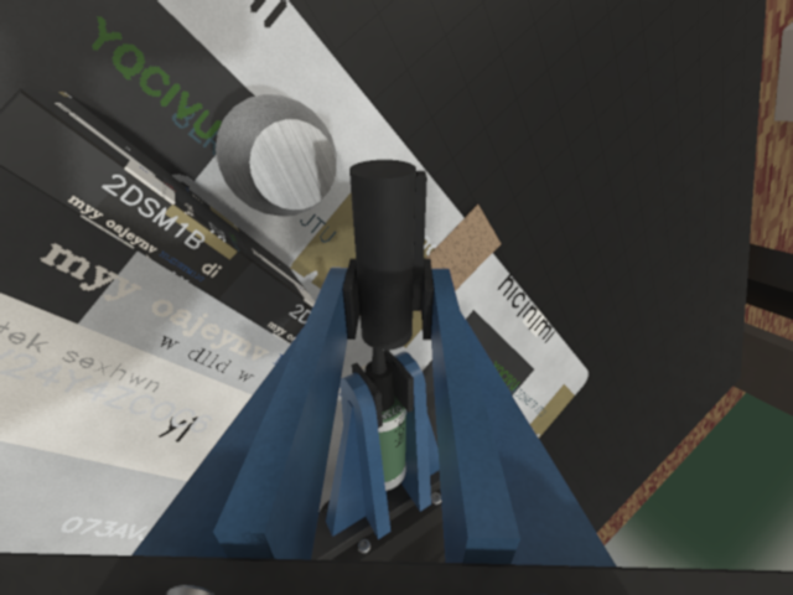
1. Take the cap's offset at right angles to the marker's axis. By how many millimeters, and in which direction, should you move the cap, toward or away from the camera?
2.0 mm away from the camera
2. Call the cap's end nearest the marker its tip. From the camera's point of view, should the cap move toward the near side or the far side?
Toward the far side.
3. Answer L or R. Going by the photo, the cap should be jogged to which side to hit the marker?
L
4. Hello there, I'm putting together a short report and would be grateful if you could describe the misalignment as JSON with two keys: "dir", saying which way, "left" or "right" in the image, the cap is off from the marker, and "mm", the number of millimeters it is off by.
{"dir": "right", "mm": 2.8}
